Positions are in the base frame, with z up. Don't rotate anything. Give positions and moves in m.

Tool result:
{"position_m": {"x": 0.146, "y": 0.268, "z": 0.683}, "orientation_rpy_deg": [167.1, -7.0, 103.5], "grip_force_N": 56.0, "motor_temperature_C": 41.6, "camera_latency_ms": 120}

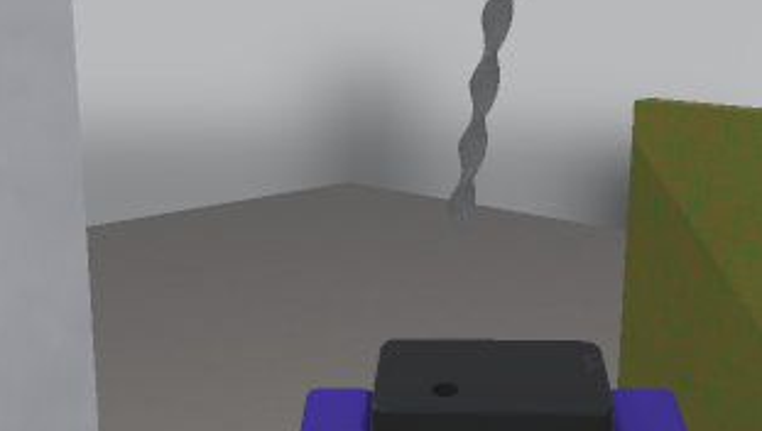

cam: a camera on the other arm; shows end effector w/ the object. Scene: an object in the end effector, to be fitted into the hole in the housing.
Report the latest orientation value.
[167.1, -7.0, 103.5]
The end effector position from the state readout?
{"x": 0.146, "y": 0.268, "z": 0.683}
